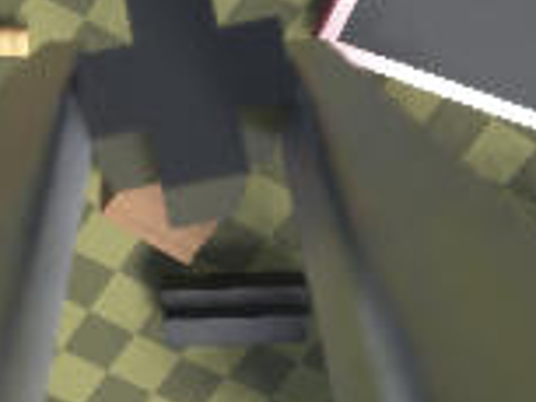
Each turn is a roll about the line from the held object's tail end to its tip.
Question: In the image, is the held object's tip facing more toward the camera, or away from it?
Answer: away

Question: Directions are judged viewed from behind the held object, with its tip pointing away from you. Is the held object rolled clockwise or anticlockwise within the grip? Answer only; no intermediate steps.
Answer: anticlockwise
